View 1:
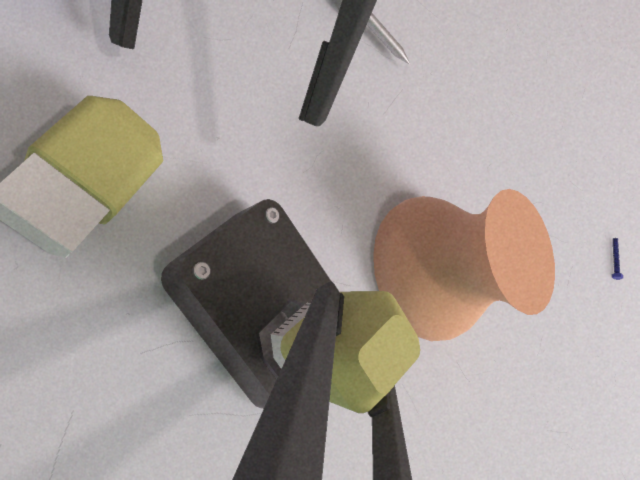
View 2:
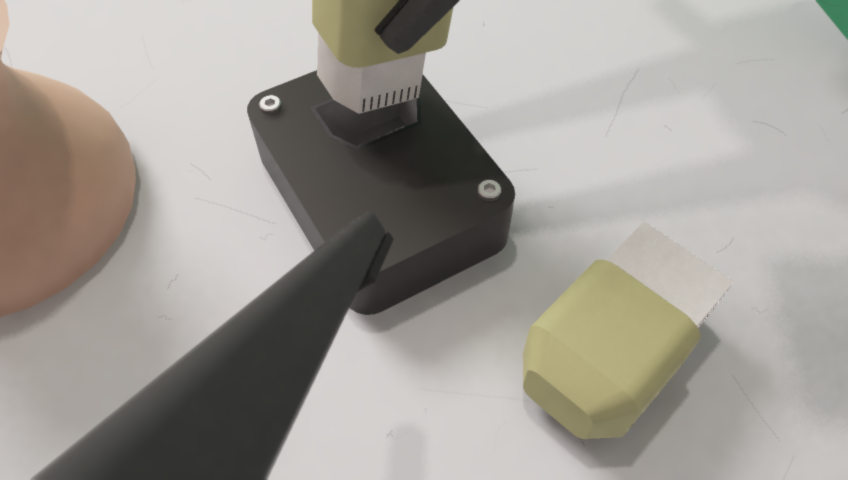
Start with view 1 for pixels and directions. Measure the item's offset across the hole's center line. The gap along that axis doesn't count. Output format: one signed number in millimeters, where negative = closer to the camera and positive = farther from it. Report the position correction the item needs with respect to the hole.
0.8

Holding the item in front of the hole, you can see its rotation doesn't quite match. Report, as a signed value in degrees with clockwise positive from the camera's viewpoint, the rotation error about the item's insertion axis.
+1.5 degrees

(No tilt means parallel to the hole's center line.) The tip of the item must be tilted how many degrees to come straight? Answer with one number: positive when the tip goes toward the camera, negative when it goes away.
+7.1°

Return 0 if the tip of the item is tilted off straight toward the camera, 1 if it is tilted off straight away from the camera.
1

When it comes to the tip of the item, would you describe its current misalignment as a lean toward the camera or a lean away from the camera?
Away

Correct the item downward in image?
No

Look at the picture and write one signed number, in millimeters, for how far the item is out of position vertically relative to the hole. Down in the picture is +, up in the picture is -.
+0.6 mm

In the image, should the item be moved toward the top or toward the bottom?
Top

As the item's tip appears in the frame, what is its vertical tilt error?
Tip tilted up

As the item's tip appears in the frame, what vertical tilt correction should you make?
Tip tilted down

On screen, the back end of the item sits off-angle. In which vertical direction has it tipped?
Down
